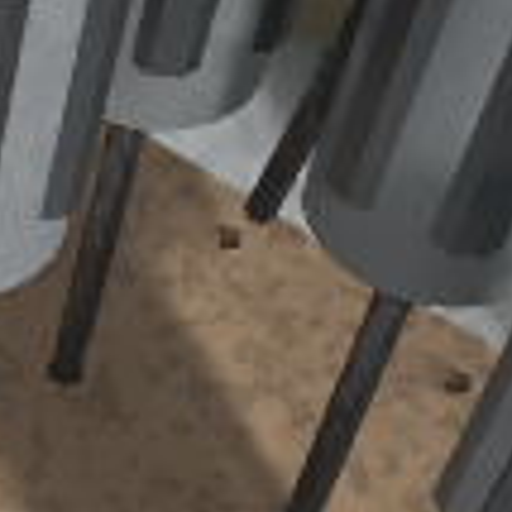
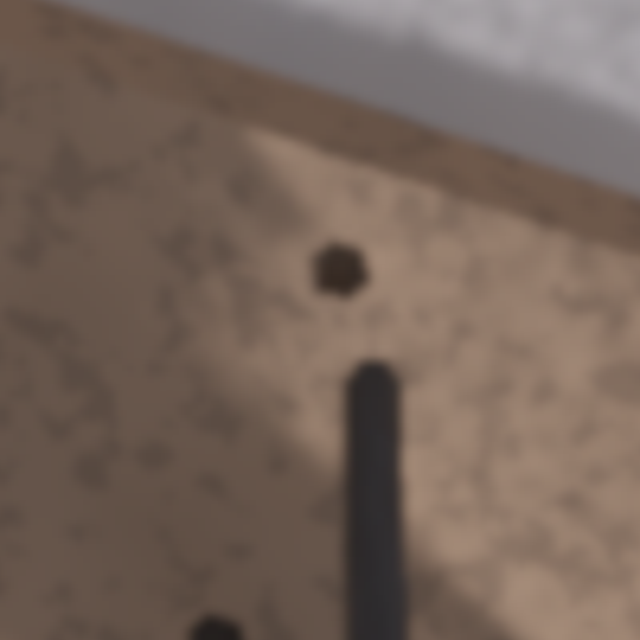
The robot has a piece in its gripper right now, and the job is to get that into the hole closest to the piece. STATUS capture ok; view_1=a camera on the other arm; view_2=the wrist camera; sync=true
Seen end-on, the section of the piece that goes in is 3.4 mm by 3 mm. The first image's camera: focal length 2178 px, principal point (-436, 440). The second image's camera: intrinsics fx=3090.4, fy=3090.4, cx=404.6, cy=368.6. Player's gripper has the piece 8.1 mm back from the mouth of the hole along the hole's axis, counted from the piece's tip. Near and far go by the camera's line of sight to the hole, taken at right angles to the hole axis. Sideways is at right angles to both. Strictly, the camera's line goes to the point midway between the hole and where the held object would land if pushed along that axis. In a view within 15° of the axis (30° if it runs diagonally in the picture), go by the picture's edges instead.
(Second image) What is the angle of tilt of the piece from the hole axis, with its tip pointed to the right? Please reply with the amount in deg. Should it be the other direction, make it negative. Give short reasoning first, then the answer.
Tip at (372, 380)
20 mm back along its center line: (375, 547)
If it were straight, that would be at (327, 541)
The difference has a component of 47.3 px to the right
At about 18.66 px/mm, that's 47.3 / 18.66 = 2.5 mm
Its back end leans asin(2.5 / 20) = 7° that way, so its tip points to the left
Answer: -7

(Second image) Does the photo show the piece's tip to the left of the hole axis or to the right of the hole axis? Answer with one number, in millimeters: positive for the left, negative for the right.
-3.8

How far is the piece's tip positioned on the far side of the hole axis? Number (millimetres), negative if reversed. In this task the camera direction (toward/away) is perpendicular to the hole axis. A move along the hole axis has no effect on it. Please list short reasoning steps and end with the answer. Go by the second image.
The second image: tip at (372, 380), hole at (340, 271)
The first image: tip at (258, 214), hole at (224, 237)
Let g be the gap along the axis, d the offset away from the second image's camera, and s the offset to the right in the second image
s ≈ 3.8 mm
In the second image it looks 5.6 mm out along the axis: 0.42 g + 0.91 d - 0.02 s = 5.6
In the first image it looks 3.2 mm out along the axis: 0.72 g - 0.64 d - 0.26 s = 3.2
Solving: g = 8.1 mm, d = 2.5 mm
Answer: 2.5

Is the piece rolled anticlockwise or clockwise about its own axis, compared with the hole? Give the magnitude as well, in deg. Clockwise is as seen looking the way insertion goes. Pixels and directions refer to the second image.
Can't tell exactly from this view: somewhere between 4° anticlockwise and 34° anticlockwise. I'd look again from closer, or from another side.
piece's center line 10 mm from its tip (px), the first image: (292, 151)
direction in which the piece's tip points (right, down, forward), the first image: [-0.09, 0.56, 0.83]
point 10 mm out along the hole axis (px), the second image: (317, 339)
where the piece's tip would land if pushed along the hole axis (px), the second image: (388, 323)
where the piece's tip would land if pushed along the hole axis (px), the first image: (240, 266)

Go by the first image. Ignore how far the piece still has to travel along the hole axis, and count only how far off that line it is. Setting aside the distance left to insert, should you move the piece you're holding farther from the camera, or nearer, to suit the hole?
Farther
